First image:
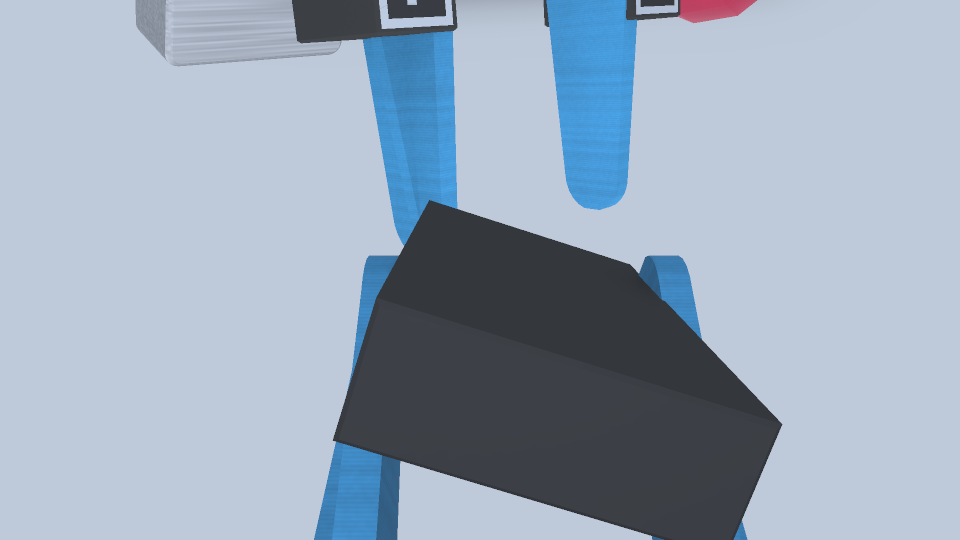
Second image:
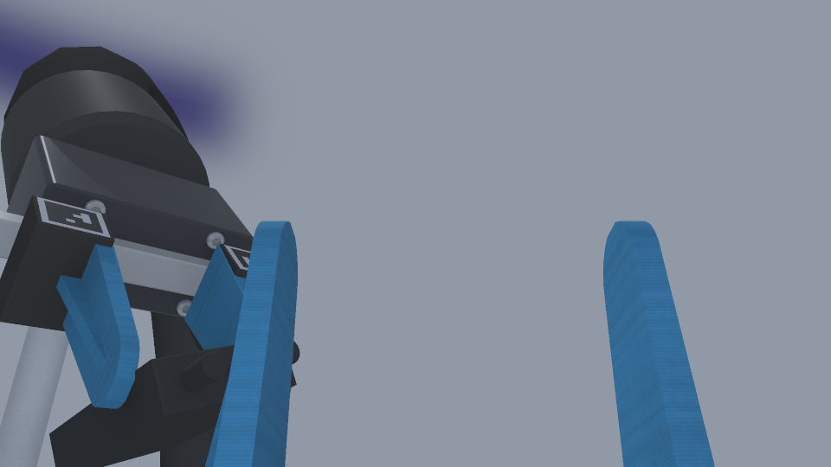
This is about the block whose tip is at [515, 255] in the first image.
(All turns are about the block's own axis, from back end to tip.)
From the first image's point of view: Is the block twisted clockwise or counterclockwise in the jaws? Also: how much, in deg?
18 degrees clockwise
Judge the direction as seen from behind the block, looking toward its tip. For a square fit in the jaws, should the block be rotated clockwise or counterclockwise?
counterclockwise
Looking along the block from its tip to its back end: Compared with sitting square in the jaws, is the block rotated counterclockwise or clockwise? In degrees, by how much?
18 degrees counterclockwise
